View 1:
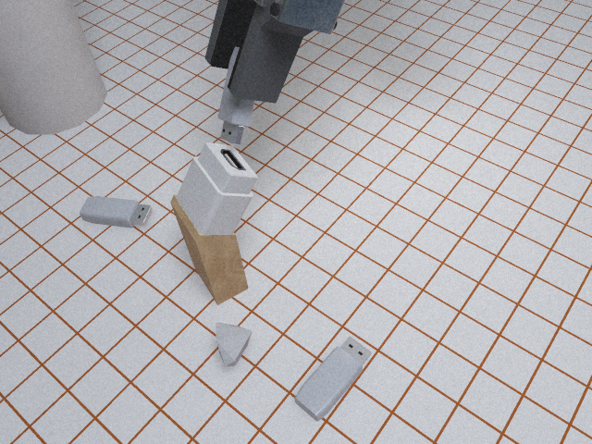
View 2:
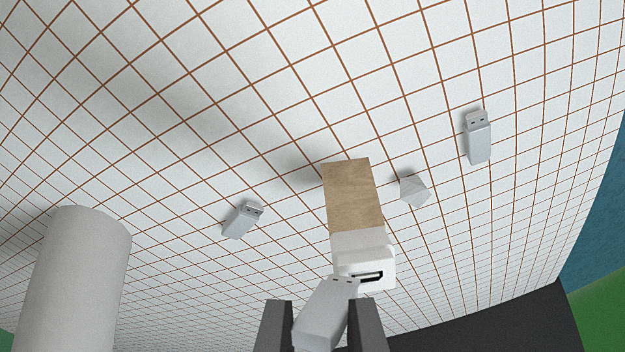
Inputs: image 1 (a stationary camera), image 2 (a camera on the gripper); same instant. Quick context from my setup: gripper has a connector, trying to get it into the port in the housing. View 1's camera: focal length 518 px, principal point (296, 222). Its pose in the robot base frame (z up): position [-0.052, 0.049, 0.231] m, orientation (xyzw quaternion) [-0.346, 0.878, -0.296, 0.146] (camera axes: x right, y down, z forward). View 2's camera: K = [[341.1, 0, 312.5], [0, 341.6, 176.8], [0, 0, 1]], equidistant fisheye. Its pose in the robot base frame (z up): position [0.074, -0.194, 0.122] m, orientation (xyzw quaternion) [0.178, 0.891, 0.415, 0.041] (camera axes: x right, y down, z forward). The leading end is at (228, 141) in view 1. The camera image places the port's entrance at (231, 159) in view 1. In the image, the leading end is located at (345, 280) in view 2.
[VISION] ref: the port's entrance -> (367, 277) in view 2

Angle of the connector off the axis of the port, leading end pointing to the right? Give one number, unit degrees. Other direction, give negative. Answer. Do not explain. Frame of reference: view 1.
13

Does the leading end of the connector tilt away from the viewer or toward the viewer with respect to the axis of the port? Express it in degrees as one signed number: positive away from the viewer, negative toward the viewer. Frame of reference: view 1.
-16

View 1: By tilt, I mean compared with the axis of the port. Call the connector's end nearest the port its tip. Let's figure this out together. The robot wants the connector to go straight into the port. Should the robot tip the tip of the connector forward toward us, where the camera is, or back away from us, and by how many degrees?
Back away from us, 16 degrees.

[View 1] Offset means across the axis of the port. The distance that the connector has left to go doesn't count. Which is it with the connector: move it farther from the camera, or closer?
Move it closer to the camera, 9.5 mm.

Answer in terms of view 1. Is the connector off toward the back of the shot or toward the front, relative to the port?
Toward the back

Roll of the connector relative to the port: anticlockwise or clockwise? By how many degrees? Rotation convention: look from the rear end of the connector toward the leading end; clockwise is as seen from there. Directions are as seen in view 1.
Clockwise, 7°

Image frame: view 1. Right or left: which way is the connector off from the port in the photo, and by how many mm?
Left, 4.9 mm

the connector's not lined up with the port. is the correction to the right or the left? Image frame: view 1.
to the right
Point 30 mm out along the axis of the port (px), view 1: (259, 103)
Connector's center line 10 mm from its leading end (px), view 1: (233, 120)
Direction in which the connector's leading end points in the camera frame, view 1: [-0.25, 0.94, 0.23]
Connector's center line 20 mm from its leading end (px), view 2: (331, 305)
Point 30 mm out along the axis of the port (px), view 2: (377, 315)
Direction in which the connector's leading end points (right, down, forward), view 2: [0.35, -0.26, 0.90]
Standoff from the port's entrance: 3.6 mm
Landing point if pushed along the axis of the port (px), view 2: (344, 276)
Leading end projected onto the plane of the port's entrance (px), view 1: (225, 147)
